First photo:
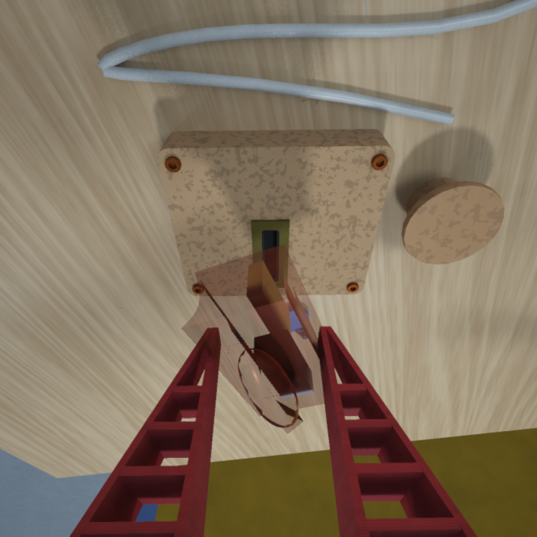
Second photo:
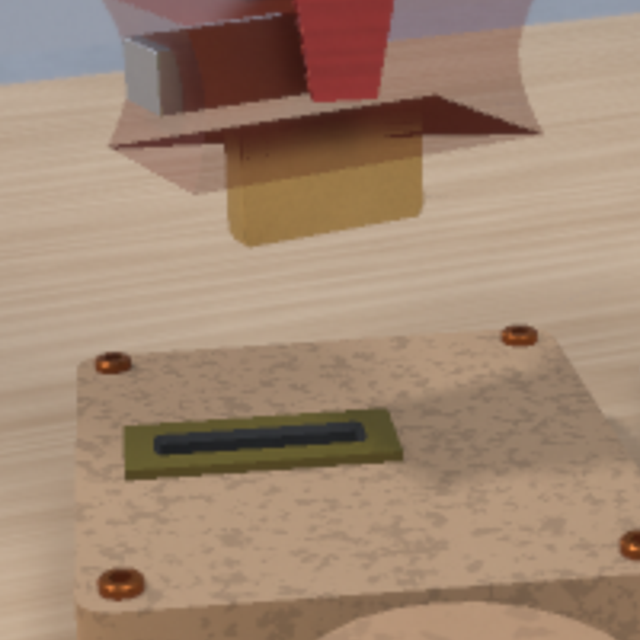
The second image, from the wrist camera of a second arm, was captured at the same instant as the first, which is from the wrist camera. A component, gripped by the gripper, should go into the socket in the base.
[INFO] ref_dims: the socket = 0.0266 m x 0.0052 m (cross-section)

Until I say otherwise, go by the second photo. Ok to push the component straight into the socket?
Not yet. Turn the component 21° clockwise, as seen from its rear end. Move the component 10.1 mm to the left and 1.2 mm toward the viewer. Then guide it straight in.
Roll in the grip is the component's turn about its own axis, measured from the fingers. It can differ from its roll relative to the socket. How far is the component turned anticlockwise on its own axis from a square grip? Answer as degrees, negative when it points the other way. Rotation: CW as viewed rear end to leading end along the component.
+21
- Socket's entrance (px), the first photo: (270, 257)
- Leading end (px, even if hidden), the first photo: (270, 287)
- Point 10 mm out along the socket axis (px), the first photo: (270, 273)
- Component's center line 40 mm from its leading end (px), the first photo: (270, 395)
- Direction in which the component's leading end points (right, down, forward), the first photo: [0.00, -0.66, 0.75]
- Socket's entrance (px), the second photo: (259, 438)
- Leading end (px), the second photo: (327, 227)
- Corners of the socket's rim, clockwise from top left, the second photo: (160, 437), (355, 424), (360, 438), (162, 452)
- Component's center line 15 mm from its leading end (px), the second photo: (323, 116)
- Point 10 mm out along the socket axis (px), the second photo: (256, 368)
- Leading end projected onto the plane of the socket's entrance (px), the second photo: (334, 431)
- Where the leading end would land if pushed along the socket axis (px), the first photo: (269, 238)
